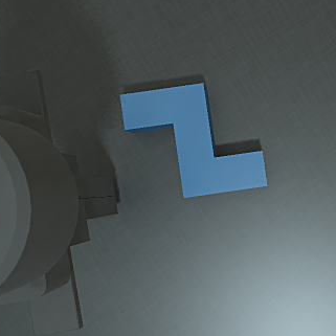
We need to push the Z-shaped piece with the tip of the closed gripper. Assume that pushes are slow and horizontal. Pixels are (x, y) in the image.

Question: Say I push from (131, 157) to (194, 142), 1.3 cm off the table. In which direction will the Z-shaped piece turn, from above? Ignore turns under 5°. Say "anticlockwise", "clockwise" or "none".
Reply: none
